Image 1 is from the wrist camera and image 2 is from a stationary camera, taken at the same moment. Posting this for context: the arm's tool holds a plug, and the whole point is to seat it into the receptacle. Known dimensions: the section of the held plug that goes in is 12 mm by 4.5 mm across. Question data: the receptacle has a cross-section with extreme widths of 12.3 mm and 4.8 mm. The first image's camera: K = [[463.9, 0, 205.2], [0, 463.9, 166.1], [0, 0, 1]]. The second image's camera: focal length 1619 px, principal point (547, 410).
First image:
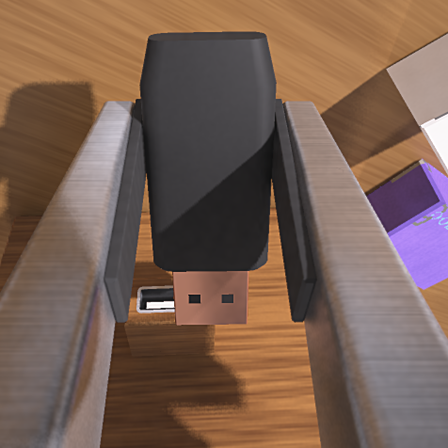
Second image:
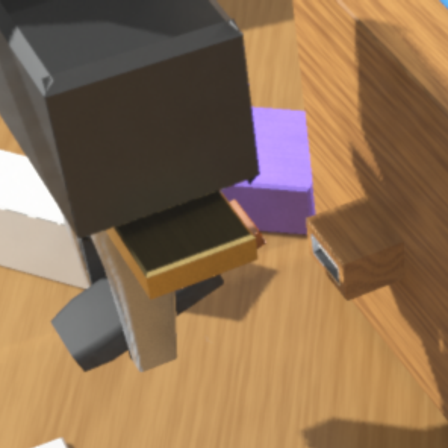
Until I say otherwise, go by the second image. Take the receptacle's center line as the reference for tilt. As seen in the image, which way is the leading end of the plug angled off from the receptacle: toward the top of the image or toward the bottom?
top
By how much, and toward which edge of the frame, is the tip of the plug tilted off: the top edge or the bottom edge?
14° toward the top edge
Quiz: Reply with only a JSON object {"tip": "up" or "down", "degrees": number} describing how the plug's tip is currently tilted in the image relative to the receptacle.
{"tip": "up", "degrees": 14}
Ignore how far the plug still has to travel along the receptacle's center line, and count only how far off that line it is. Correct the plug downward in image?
Yes
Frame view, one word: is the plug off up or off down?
up
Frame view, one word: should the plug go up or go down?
down
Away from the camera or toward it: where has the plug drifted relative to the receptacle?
Toward it
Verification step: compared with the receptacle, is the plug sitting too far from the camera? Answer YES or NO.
NO
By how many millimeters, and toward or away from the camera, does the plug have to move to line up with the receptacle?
1.4 mm away from the camera.
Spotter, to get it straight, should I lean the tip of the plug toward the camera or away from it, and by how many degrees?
Away from the camera, 13°
